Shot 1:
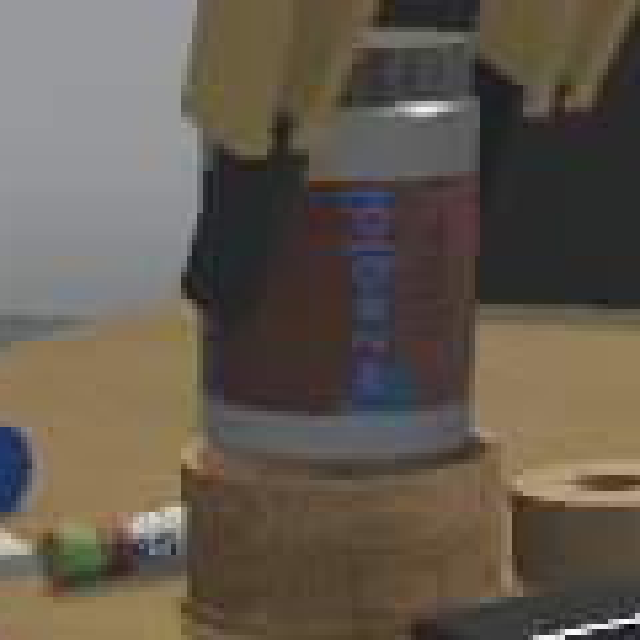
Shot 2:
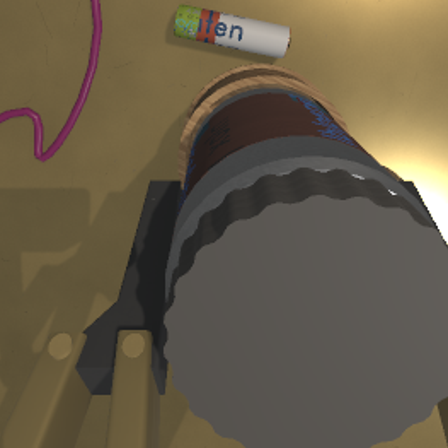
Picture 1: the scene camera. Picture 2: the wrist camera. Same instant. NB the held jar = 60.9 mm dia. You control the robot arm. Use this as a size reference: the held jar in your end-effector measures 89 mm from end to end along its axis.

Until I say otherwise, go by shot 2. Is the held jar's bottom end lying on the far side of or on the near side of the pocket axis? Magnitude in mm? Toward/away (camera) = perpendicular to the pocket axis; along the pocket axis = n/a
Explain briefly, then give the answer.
Shot 2: leading end at (266,161), pocket at (265,163)
Shot 1: leading end at (334,437), pocket at (339,449)
Let g be the gap along the axis, d the offset away from shot 2's camera, and s the offset to the right in shot 2
s ≈ 0.5 mm
In shot 2 it looks -0.6 mm out along the axis: 0.33 g + 0.94 d = -0.6
In shot 1 it looks 2.8 mm out along the axis: 0.98 g - 0.1 d + 0.18 s = 2.8
Solving: g = 2.6 mm, d = -1.6 mm
=> Near side, 1.6 mm
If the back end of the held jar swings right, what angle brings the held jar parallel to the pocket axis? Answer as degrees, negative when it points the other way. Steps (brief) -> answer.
Leading end at (266,161)
50 mm back along its center line: (286,227)
If it were straight, that would be at (283,219)
The difference has a component of 1.0 px right
At about 3.6 px/mm, that's 1.0 / 3.6 = 0.3 mm
Its back end leans asin(0.3 / 50) = 0° that way
=> 0
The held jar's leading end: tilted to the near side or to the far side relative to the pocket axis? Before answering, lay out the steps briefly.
If it were straight, the held jar would be seen about 19° from end-on
It's seen about 22° from end-on
Its back end leans 22 - 19 = 3° to the far side, so its leading end points to the near side
=> Near side
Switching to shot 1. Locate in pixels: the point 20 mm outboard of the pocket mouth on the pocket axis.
(336,362)
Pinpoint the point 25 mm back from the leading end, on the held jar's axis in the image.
(335,328)
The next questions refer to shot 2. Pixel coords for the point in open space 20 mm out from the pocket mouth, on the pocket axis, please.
(270,181)
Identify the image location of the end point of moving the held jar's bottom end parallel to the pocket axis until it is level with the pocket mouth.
(265,159)
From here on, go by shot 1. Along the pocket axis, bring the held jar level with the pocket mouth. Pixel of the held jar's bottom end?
(334,449)
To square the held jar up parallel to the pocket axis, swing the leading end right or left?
Right
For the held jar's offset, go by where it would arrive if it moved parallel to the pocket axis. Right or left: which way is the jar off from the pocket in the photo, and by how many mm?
Left, 1.2 mm
